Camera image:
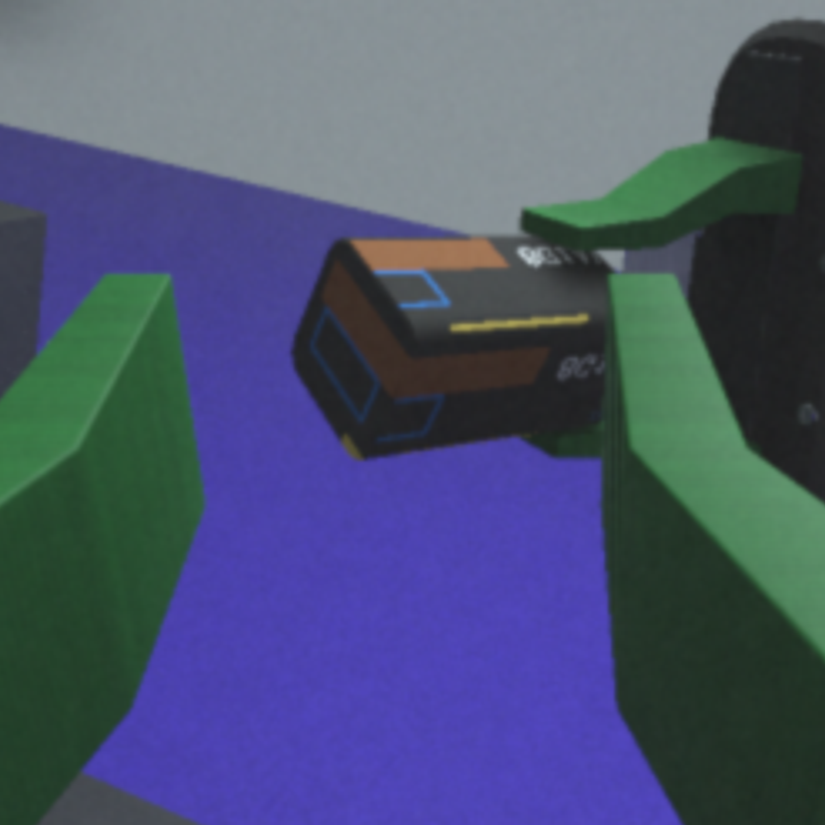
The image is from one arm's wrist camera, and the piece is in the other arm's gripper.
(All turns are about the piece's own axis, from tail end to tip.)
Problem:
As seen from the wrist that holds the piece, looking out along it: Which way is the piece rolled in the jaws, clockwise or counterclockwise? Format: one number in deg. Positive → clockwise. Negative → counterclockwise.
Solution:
-25.4
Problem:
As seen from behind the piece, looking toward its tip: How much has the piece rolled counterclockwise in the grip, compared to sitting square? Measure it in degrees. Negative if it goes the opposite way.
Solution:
+25.4
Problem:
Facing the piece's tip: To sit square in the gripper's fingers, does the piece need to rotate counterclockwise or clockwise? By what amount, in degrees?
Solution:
Counterclockwise, 25.4 deg
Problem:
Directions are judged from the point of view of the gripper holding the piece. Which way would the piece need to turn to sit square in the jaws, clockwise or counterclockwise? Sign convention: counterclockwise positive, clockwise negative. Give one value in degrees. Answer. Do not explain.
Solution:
-25.4
